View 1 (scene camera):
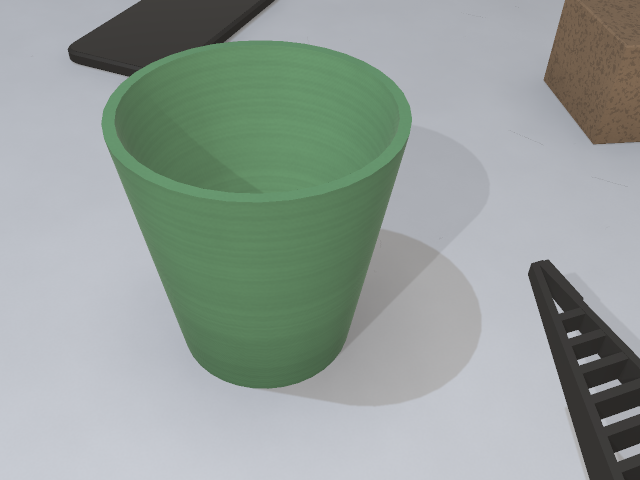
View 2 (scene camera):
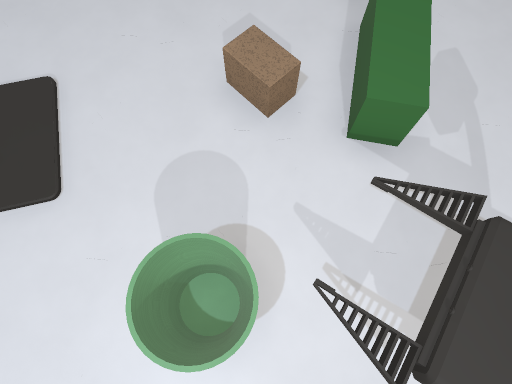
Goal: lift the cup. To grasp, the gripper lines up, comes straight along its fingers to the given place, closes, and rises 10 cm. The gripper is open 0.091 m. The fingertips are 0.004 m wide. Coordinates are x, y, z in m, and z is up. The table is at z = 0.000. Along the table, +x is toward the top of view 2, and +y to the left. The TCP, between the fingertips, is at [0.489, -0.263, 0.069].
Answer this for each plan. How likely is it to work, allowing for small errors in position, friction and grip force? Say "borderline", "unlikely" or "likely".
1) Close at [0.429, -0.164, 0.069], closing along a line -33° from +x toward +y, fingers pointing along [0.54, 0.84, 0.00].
likely
